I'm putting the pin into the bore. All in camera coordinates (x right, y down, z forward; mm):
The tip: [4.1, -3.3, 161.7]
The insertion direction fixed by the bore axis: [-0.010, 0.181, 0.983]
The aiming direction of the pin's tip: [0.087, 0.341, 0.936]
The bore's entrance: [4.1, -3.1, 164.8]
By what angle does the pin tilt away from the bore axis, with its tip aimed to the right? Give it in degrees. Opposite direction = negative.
6
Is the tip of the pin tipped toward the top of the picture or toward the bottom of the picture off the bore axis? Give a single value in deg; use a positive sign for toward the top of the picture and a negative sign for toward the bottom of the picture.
-10
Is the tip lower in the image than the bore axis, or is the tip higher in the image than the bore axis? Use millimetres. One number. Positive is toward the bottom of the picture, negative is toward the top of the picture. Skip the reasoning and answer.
0
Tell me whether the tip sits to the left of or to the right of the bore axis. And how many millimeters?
0 mm
